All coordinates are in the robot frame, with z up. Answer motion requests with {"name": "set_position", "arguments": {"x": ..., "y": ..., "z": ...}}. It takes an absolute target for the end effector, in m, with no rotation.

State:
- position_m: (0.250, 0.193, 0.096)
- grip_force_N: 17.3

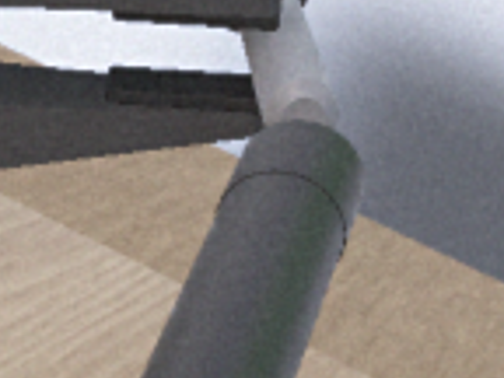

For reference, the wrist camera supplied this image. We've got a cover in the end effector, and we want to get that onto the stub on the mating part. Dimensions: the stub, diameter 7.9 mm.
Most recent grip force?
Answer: 17.3 N
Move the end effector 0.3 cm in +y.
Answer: {"name": "set_position", "arguments": {"x": 0.250, "y": 0.196, "z": 0.096}}
